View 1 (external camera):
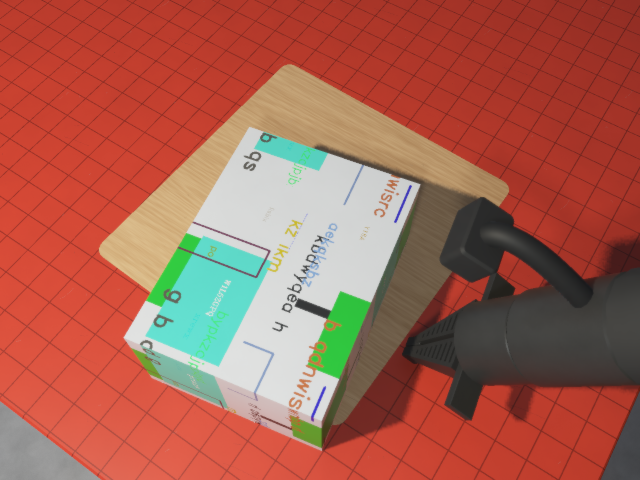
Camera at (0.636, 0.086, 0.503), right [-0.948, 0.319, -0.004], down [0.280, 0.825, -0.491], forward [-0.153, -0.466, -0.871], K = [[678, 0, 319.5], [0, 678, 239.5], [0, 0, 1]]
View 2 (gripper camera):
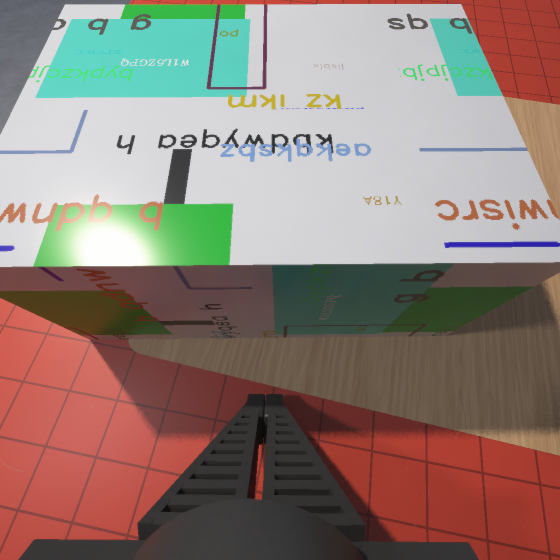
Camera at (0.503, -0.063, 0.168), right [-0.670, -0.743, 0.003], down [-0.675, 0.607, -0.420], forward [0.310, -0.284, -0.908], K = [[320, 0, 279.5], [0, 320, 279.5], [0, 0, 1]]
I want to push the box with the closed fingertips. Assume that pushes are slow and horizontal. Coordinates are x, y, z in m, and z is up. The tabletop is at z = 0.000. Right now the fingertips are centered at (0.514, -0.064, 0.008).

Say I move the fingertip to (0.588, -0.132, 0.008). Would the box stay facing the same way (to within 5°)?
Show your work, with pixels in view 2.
The push goes from (265, 407) to (269, 227).
In view 2, it goes mostly up.
The center of mass is at (266, 180). Projected to the push's height, it's at (268, 219).
The push's line passes through the center of mass.
Pushing up, through the center of mass, slides it with almost no turn.
Answer: Yes.

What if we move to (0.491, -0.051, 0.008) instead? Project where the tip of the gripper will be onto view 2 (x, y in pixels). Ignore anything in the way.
(275, 471)

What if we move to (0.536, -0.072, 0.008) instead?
(247, 359)

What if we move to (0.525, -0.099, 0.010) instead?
(303, 338)

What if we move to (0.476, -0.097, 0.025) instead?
(384, 422)
